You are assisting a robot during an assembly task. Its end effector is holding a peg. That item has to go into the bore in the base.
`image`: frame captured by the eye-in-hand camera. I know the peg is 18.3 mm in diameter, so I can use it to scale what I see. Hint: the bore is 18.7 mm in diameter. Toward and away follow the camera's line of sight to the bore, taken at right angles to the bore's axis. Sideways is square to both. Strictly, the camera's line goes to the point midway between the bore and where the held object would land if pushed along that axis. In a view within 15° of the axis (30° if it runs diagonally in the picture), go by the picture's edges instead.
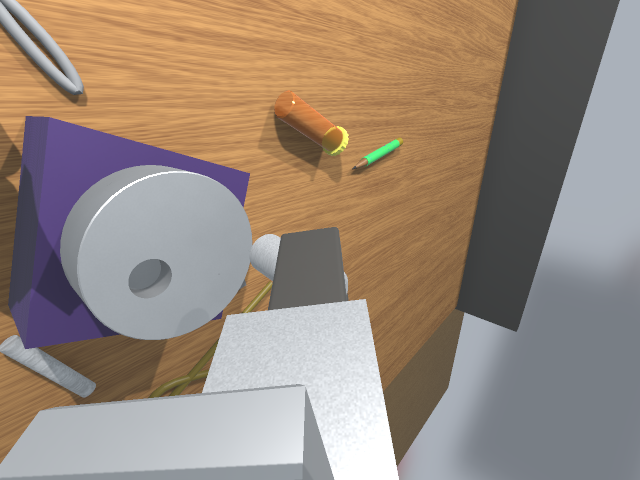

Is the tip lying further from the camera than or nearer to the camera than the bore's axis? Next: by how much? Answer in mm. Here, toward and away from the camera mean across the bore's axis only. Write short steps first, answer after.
Tip at (264, 251), bore at (151, 278)
Gap along the axis ≈ 29.5 mm
Pushed straight in, it lands at (228, 236)
Its miss has a component of 42.1 px further from the camera
Scale that way ≈ 1.81 px/mm
Offset = 42.1 / 1.81 = 23.3 mm
So: further, 23.3 mm

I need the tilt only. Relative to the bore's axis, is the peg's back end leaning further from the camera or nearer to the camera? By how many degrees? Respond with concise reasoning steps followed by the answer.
If it were straight, the peg would be seen about 43° from end-on
It's seen about 39° from end-on
Its back end leans 43 - 39 = 4° nearer to the camera, so its tip points further from the camera
So: nearer, 4°

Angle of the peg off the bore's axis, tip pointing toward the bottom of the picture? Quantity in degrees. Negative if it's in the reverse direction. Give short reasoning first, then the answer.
Tip at (264, 251)
10 mm back along its center line: (276, 258)
If it were straight, that would be at (278, 257)
The difference has a component of 2.5 px toward the bottom of the picture
At about 2.21 px/mm, that's 2.5 / 2.21 = 1.1 mm
Its back end leans asin(1.1 / 10) = 6° that way, so its tip points toward the top of the picture
So: -6
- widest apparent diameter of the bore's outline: 46 px
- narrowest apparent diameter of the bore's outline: 37 px
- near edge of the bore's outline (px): (132, 270)
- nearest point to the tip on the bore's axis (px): (182, 303)
